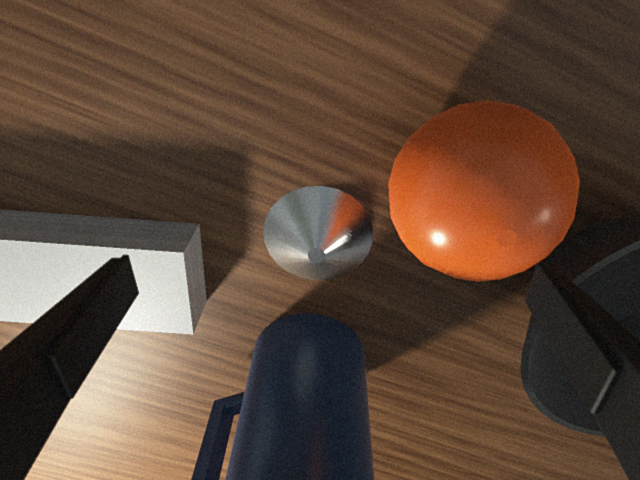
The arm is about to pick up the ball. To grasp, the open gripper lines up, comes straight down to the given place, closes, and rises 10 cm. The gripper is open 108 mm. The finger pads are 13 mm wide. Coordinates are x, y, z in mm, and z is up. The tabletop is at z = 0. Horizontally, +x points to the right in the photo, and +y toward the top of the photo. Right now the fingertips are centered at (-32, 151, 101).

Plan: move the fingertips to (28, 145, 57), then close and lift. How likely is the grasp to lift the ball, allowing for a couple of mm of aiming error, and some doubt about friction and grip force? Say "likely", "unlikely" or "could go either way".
unlikely

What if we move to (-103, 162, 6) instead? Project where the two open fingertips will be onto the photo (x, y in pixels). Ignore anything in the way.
(60, 127) and (296, 130)

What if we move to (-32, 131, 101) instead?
(149, 327) and (512, 335)

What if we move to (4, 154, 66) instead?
(280, 207) and (601, 212)

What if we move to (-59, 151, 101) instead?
(39, 272) and (429, 279)
